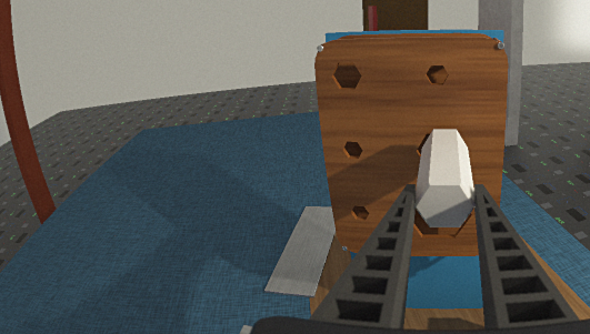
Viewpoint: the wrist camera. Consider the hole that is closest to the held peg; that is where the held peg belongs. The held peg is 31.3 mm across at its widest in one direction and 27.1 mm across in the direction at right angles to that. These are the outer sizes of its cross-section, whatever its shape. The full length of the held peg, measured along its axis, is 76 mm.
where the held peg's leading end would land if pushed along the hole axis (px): (444, 140)
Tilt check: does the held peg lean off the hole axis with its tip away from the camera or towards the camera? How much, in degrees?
0 degrees
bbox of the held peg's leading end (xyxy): [425, 130, 464, 163]
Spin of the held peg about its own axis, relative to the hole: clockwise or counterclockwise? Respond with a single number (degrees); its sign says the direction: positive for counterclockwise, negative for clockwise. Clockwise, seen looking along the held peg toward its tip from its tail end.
0
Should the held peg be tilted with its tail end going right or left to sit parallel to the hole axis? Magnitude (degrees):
0 degrees
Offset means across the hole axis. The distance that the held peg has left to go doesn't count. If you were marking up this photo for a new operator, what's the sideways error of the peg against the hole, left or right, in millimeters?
Right, 4.9 mm
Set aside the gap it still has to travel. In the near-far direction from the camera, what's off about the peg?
It's too near the camera.
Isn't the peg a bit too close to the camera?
Yes
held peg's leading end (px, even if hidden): (444, 147)
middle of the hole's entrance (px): (437, 151)
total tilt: 0 degrees
